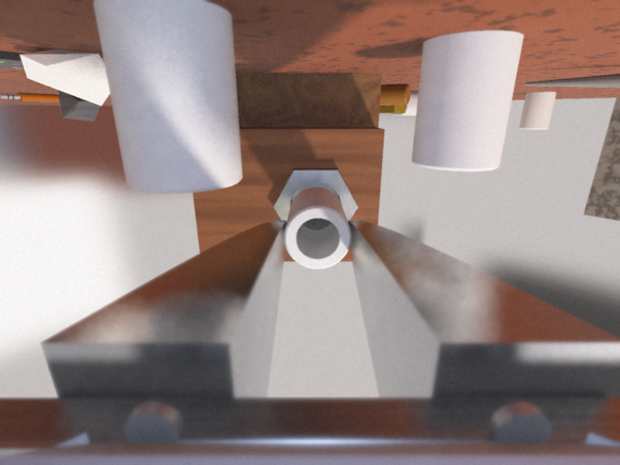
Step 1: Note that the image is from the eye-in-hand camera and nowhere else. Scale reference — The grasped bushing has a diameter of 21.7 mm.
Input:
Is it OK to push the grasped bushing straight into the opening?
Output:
Yes. It's lined up and straight, so slide it straight in.
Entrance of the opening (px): (315,207)
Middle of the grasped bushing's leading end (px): (316,213)
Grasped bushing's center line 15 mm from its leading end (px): (317,225)
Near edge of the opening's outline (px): (314,181)
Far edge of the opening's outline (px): (317,231)
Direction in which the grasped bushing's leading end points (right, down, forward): [0.00, -0.33, 0.94]
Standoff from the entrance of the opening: 9.7 mm
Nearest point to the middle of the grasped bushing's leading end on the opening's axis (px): (316,213)
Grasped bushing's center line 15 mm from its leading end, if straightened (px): (317,225)
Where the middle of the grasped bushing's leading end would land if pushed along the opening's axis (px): (315,207)
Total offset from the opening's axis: 0.1 mm
